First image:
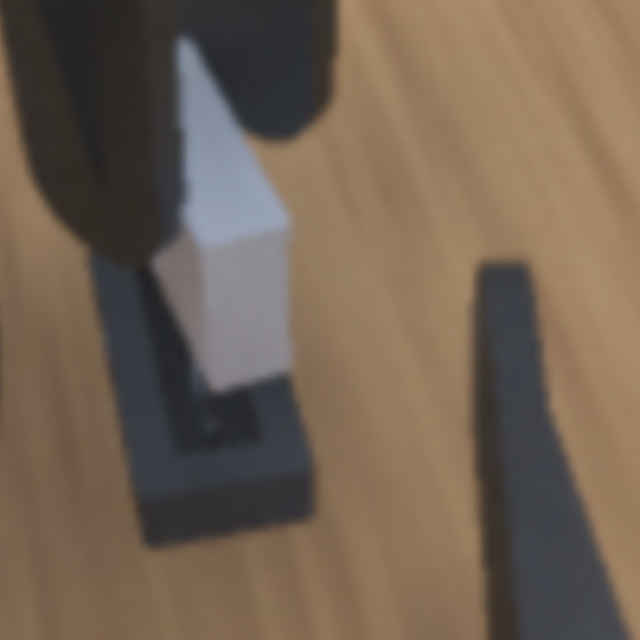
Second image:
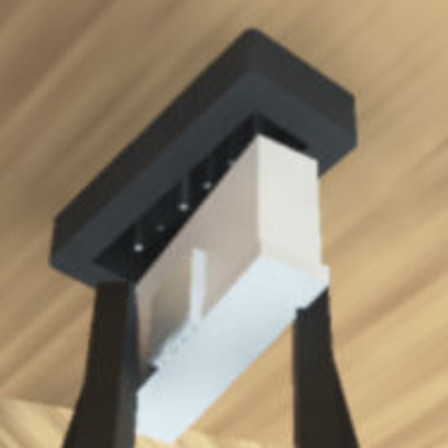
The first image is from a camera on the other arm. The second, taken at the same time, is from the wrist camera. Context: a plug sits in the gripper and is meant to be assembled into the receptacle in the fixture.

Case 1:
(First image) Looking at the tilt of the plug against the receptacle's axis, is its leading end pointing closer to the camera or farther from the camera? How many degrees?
0.0°
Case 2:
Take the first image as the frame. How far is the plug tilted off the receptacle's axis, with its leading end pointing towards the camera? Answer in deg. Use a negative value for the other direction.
0.0
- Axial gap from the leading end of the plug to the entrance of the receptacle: 4.6 mm
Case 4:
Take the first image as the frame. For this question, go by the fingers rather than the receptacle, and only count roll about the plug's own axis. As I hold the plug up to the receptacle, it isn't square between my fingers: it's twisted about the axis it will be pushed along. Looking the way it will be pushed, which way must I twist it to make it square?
Counterclockwise
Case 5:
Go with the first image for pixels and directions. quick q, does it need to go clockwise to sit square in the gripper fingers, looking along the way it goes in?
no
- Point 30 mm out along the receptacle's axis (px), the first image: [164, 49]
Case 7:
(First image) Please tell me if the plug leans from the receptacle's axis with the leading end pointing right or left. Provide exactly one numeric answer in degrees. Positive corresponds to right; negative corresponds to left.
0.0
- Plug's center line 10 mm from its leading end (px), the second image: [213, 304]
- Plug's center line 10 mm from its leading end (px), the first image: [189, 183]
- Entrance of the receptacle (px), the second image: [195, 206]
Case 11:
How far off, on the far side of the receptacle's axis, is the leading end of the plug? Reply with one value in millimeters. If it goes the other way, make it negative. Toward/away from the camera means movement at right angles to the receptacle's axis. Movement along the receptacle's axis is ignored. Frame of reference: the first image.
+2.2
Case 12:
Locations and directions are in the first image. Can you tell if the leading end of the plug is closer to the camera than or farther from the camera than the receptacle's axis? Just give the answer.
Farther
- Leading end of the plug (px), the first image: [197, 271]
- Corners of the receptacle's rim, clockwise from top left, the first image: [124, 225], [202, 213], [263, 441], [175, 457]
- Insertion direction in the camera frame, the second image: [0.00, -0.77, 0.63]
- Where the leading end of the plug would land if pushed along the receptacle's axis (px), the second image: [216, 201]
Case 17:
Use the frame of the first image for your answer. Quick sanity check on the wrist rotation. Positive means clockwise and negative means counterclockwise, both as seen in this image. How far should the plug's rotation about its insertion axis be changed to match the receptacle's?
8.6°
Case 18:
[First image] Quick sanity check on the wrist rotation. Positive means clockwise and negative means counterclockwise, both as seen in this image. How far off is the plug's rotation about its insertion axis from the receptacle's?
-8.6°
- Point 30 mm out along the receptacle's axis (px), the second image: [185, 435]
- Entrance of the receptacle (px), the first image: [189, 327]
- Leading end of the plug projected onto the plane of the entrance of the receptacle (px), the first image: [200, 309]
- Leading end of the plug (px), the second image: [215, 232]
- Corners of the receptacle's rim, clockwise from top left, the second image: [91, 261], [255, 110], [310, 145], [143, 289]
